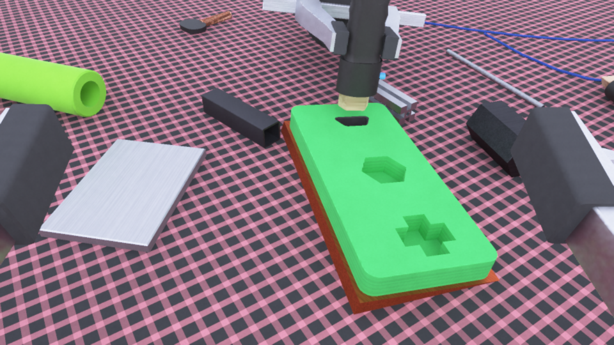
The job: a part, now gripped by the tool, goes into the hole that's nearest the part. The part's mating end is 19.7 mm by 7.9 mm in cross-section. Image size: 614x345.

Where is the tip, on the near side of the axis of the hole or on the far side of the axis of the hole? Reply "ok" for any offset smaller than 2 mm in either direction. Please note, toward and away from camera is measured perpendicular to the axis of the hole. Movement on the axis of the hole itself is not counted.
Far side
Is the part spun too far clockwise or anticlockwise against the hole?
clockwise
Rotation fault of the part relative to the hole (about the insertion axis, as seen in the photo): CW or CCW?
CW
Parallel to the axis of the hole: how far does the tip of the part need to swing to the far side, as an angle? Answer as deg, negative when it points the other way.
4
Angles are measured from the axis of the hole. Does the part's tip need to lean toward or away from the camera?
It needs to lean away from the camera.
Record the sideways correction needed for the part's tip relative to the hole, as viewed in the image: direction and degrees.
Left, 2°
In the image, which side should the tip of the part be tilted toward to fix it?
Left
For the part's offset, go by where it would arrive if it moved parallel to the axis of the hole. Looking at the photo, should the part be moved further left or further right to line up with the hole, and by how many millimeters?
Further right, 1.5 mm
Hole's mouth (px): (353, 121)
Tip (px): (353, 107)
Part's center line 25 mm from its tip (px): (359, 70)
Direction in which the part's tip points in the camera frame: [-0.08, 0.83, 0.55]
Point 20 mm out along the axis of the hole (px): (359, 93)
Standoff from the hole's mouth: 7.3 mm
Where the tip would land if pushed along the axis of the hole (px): (351, 117)
